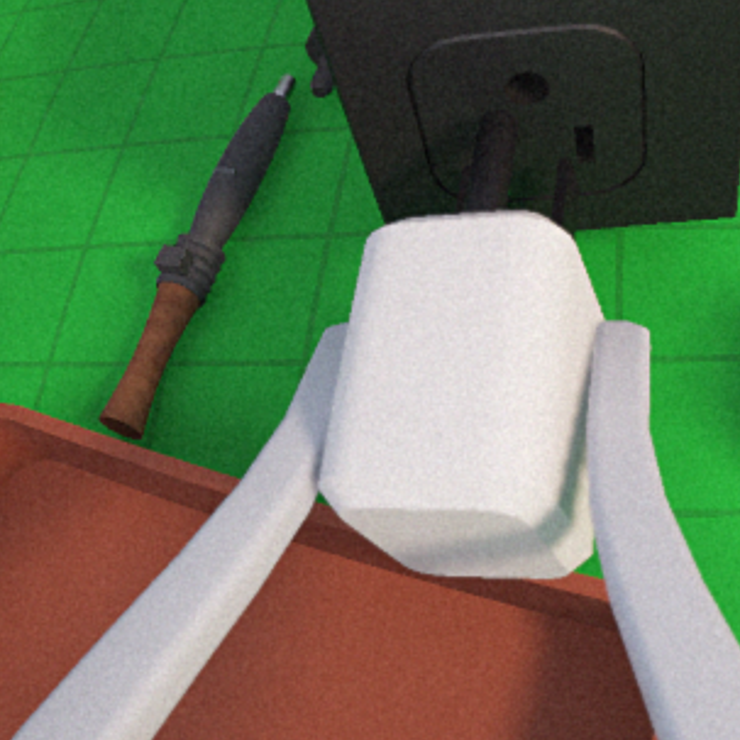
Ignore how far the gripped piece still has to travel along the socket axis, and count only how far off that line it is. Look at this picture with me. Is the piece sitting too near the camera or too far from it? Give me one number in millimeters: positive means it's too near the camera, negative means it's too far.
-3 mm

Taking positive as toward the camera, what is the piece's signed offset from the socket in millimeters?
-3 mm

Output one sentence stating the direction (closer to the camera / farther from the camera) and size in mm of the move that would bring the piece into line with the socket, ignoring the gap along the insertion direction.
Move it 3 mm closer to the camera.

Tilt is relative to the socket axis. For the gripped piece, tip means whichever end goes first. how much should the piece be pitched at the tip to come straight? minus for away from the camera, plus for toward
-3.5°

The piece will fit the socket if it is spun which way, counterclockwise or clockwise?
clockwise

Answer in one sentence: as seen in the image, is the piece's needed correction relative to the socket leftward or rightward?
Its needed correction is rightward.

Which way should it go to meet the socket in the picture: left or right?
Right

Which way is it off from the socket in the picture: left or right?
Left

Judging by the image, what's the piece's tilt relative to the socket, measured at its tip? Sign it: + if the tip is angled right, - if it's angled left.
7.6°

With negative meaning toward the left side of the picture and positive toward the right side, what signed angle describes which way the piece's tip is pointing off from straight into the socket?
+7.6°
